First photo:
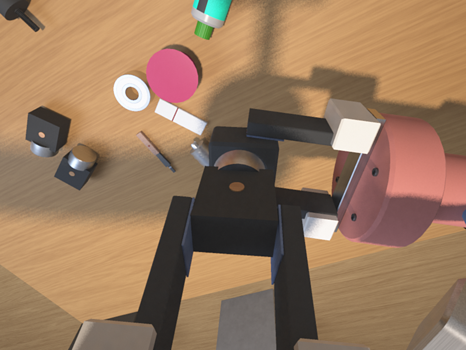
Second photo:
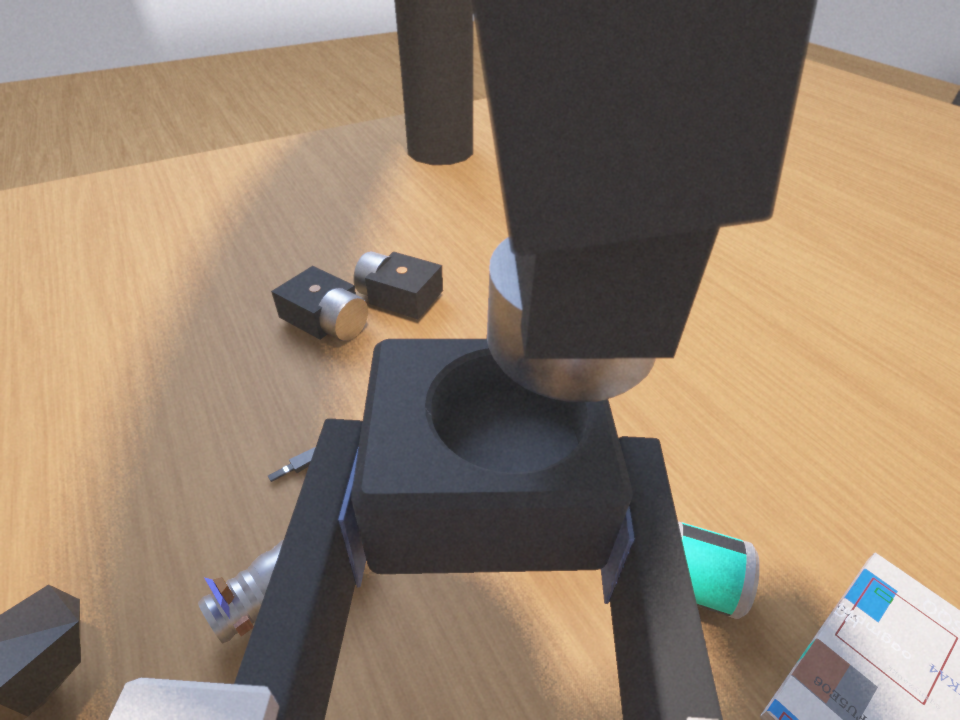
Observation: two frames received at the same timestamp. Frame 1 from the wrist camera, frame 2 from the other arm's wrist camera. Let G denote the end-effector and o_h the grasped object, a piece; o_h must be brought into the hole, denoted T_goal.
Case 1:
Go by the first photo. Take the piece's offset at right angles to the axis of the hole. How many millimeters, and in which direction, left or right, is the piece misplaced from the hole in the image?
1.4 mm, left
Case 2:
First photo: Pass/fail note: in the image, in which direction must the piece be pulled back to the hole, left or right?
Right
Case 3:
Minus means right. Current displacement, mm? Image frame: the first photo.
1.4 mm
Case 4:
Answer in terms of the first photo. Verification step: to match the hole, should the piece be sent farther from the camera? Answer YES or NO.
YES
